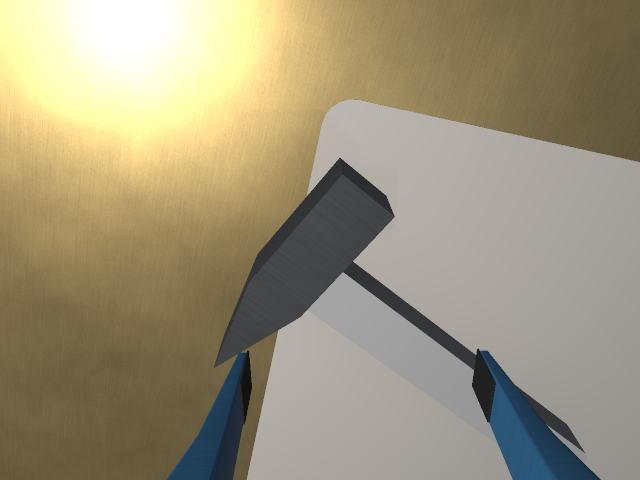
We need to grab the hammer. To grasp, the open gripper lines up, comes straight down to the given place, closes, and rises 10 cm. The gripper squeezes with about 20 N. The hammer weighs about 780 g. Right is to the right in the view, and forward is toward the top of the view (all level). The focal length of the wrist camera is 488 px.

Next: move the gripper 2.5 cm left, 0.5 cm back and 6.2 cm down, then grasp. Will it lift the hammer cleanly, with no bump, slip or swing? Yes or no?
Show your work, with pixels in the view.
Open fingertips: (214, 294) and (379, 293)
Their height above the table: 3.7 cm
Way in: clear.
Between the pads: nothing. They close 0.7 cm short of it.
Answer: No

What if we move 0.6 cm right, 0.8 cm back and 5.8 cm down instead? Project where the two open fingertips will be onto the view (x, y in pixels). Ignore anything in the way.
(281, 303) and (449, 302)

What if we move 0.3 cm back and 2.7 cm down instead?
(260, 332) and (453, 331)
